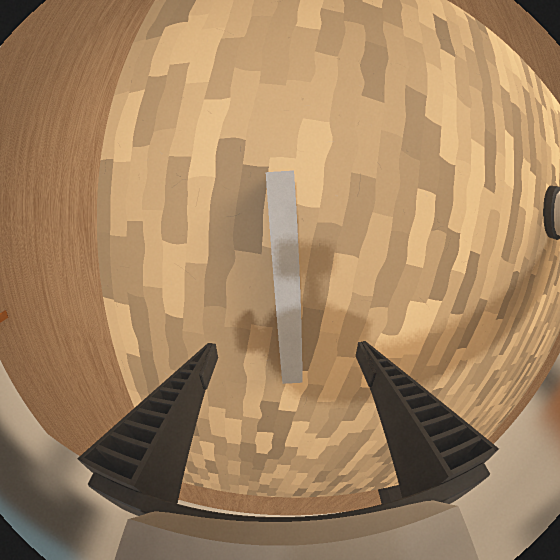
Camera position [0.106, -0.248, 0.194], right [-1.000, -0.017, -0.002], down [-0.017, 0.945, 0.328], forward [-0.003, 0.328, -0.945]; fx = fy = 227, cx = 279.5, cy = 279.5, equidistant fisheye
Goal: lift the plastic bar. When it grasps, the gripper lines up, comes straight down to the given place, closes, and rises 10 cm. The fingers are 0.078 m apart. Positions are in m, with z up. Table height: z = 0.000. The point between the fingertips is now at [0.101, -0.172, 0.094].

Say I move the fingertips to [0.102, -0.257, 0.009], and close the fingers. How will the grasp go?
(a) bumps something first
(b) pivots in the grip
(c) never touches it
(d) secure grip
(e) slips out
d

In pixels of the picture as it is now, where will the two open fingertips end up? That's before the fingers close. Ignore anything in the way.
[236, 194] and [333, 194]

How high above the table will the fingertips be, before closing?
0.009 m
